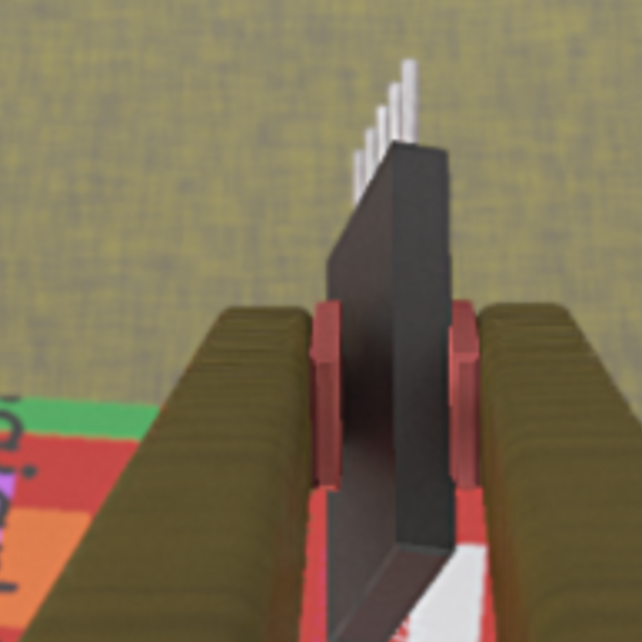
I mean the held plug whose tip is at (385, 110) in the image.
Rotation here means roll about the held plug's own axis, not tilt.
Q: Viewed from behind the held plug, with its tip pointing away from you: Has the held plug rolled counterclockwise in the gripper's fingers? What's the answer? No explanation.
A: no
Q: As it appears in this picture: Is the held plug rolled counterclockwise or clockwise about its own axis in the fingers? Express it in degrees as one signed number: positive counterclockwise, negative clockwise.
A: -18
